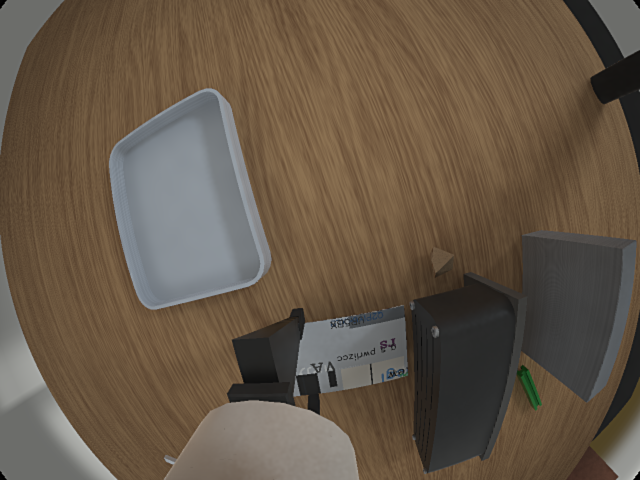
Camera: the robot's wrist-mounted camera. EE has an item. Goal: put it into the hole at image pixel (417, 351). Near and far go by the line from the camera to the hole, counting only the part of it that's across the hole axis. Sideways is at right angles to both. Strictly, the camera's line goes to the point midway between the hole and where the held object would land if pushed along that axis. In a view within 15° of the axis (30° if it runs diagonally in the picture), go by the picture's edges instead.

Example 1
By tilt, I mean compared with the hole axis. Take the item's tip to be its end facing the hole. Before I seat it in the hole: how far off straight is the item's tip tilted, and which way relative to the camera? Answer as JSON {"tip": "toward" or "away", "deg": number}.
{"tip": "away", "deg": 6}
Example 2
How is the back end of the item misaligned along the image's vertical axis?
Tilted down
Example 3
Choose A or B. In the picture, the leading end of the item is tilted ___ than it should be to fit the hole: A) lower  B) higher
B
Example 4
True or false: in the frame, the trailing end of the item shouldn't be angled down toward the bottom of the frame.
True
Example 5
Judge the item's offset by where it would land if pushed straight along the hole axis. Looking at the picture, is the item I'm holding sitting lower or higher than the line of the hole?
higher
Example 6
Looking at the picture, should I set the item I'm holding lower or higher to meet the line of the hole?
lower
